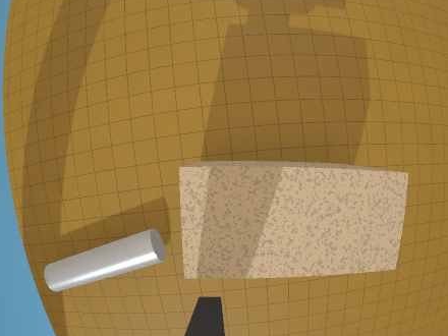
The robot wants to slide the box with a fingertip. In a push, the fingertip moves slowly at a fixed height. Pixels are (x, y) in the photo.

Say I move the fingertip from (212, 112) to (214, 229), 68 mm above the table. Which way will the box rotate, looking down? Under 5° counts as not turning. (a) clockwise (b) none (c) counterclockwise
c
